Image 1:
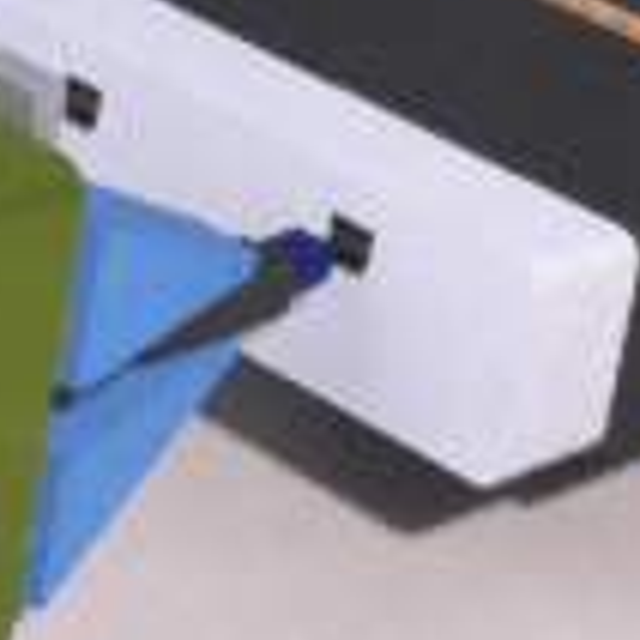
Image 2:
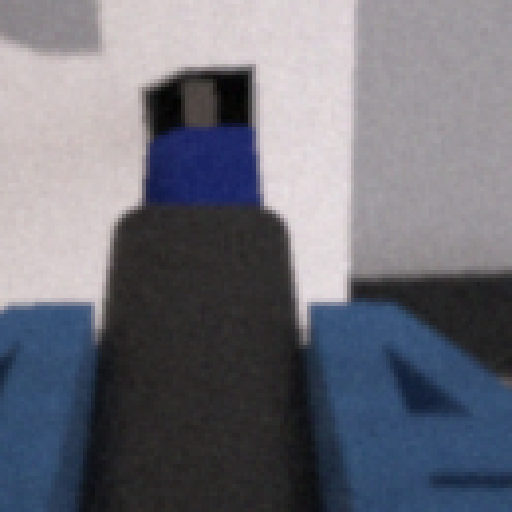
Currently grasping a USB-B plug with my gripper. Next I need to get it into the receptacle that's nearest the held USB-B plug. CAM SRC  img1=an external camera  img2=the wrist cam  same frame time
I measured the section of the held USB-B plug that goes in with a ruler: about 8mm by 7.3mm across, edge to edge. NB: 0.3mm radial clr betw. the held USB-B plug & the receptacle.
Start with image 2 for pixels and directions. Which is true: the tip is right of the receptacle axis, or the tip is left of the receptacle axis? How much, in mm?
0.0 mm

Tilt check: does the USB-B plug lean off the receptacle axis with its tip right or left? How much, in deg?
1 degree right

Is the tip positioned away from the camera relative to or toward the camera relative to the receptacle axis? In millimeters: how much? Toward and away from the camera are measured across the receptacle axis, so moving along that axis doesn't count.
0.1 mm toward

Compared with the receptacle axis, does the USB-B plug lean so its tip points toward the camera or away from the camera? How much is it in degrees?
3 degrees toward

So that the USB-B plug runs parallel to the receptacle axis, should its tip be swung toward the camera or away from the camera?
away
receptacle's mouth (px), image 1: (349, 246)
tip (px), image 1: (315, 256)
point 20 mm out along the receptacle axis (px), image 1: (261, 273)
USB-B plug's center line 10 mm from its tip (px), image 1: (273, 272)
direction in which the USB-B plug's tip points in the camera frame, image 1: [0.66, -0.24, 0.71]
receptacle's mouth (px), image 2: (200, 125)
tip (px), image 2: (200, 176)
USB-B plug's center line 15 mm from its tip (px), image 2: (200, 322)
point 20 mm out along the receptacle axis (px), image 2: (203, 283)
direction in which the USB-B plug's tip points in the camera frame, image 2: [0.00, -0.56, 0.83]
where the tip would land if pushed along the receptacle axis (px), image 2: (199, 124)
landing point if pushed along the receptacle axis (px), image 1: (348, 246)
